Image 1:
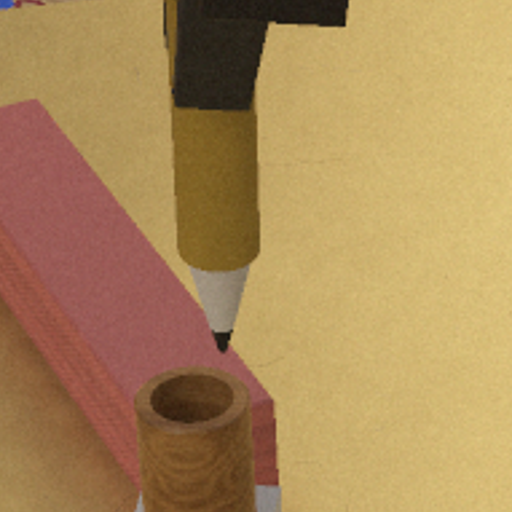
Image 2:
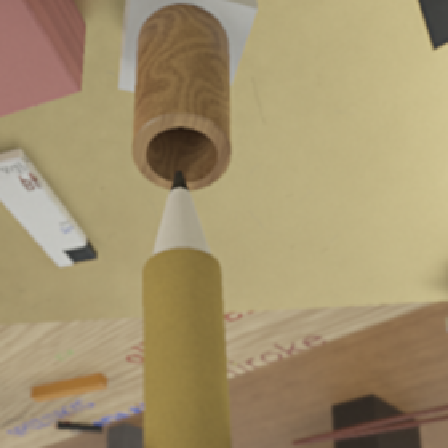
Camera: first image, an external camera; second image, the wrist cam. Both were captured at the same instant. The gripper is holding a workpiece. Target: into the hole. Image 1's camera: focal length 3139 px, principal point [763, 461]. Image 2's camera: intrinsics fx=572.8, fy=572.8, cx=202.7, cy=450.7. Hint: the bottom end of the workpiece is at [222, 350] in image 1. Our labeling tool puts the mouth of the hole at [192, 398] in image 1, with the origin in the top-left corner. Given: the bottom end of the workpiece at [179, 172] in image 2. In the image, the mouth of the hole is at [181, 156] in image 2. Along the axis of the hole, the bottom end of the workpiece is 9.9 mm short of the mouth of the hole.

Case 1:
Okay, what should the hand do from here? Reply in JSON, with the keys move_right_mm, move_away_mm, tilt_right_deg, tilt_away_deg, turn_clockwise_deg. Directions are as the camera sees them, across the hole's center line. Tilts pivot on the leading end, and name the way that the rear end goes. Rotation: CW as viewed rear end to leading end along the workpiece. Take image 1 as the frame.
{"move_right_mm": -6.1, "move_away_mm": -0.5, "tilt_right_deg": -1, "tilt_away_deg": 2, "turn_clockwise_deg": 0}

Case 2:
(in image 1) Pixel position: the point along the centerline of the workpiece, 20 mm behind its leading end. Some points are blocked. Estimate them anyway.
[219, 261]

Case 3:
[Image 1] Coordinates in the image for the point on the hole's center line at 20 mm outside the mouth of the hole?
[185, 308]

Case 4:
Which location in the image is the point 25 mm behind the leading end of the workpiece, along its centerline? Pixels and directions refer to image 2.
[182, 282]

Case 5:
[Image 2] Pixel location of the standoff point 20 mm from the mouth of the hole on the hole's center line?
[180, 236]

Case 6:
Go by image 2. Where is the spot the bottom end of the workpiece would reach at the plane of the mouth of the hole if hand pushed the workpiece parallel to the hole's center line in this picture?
[179, 132]

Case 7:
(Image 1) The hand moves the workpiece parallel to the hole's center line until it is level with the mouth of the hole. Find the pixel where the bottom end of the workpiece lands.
[225, 394]
